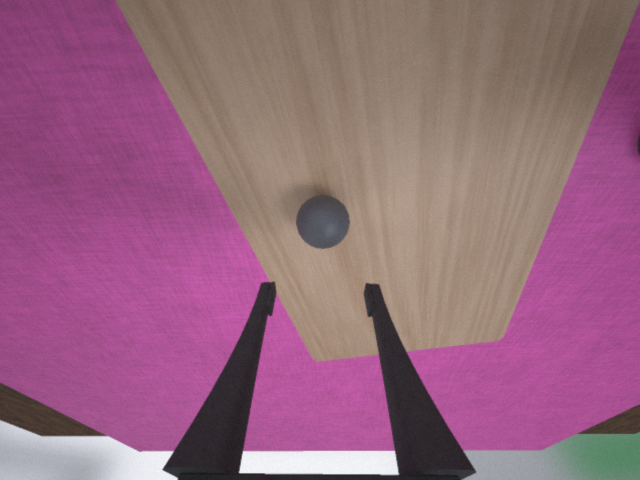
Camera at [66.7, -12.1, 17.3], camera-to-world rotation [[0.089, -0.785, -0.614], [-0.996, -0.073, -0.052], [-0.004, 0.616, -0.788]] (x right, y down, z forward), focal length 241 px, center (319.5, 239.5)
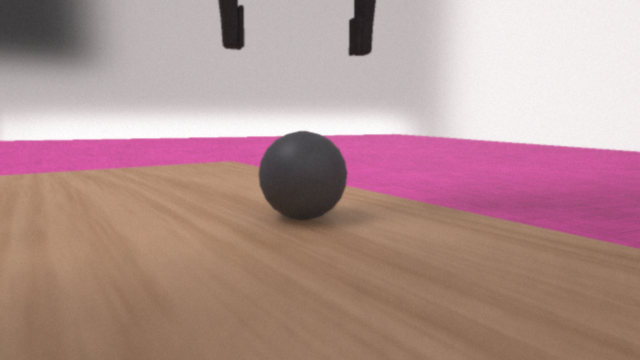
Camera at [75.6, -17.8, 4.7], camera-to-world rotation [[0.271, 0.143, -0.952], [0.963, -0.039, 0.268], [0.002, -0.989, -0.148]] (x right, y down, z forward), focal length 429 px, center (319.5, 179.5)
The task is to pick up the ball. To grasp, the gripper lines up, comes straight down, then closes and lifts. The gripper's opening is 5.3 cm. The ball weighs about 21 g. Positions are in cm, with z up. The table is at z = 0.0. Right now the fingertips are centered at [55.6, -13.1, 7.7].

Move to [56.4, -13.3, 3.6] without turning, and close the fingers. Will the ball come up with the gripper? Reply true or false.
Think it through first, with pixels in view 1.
Open fingertips: [287, 235] and [361, 236]
Their height above the table: 3.6 cm
Way in: clear.
The fingers overlap it by 0.4 cm from their tips.
They meet a corner or a slope.
That's too steep for friction to hold.
Answer: false

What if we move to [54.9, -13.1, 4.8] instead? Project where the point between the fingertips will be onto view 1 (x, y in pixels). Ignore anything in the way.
[319, 262]

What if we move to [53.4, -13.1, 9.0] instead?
[316, 327]

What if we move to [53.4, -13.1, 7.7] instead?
[317, 309]
